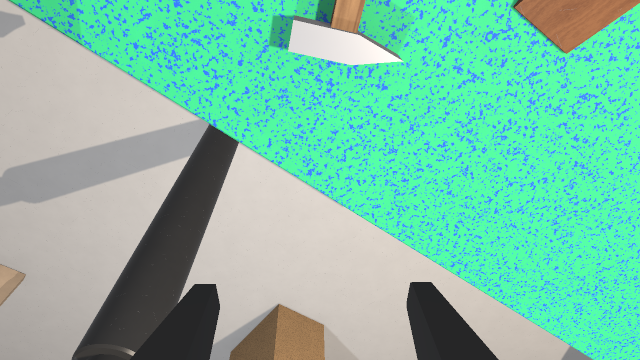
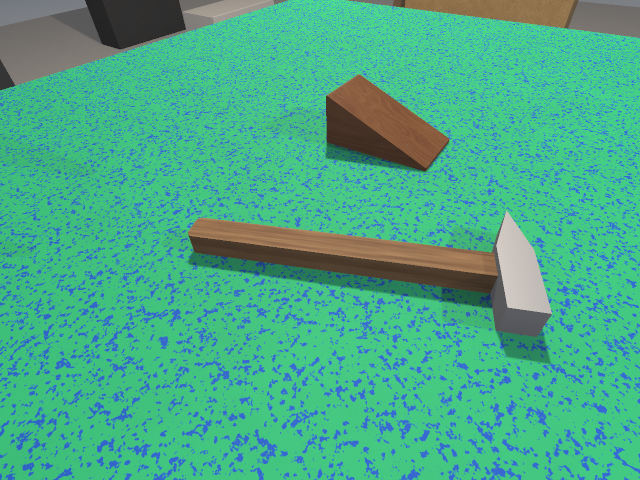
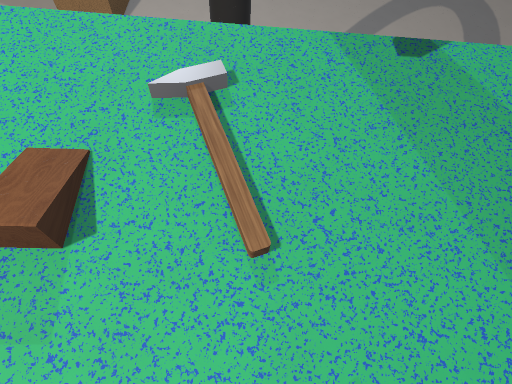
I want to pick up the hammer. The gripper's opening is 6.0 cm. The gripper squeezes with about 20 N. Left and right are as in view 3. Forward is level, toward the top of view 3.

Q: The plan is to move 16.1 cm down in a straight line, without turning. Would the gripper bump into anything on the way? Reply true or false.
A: false
